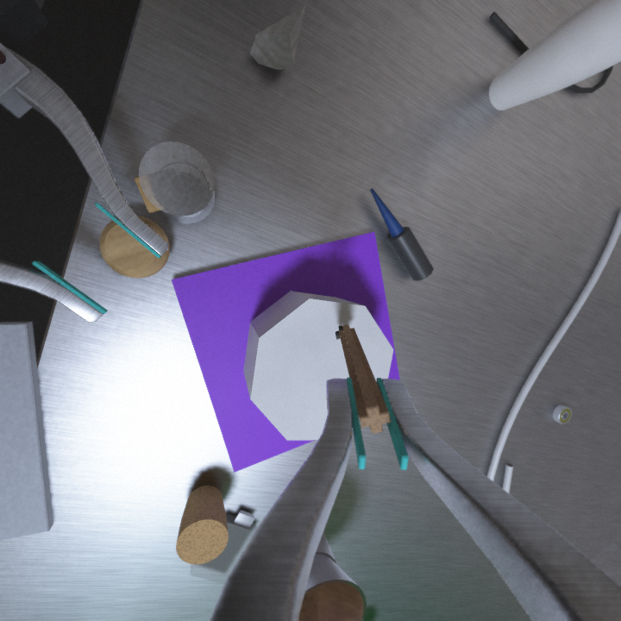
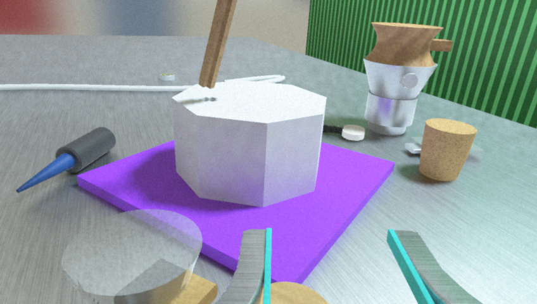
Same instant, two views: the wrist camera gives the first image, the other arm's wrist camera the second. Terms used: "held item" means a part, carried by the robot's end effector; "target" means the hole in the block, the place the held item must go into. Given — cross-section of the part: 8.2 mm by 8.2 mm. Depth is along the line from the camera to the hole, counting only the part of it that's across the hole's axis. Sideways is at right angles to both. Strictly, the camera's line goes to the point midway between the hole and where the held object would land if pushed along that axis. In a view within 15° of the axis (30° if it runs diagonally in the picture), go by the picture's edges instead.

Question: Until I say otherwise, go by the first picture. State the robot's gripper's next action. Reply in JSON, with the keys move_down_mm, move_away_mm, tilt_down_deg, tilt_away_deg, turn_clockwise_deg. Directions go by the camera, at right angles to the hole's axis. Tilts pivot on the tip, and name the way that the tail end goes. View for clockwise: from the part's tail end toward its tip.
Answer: {"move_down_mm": 1.3, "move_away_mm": 2.7, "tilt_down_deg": -13, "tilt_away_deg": 13, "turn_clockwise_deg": 0}
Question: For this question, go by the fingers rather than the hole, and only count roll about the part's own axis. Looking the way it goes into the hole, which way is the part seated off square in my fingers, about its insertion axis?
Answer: Counterclockwise
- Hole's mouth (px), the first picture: (343, 333)
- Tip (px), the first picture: (346, 332)
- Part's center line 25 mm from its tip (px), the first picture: (352, 348)
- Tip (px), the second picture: (206, 85)
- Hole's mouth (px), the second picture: (208, 99)
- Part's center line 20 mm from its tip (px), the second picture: (215, 48)
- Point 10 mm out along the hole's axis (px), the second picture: (208, 80)
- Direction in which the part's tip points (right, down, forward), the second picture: [-0.31, 0.79, 0.53]
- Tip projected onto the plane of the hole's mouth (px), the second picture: (206, 100)
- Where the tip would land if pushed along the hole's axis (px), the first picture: (341, 328)
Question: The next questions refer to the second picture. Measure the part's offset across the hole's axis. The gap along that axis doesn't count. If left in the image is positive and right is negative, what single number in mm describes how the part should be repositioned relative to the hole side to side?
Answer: -1.2 mm
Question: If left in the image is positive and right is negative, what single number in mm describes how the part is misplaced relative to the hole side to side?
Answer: +1.2 mm
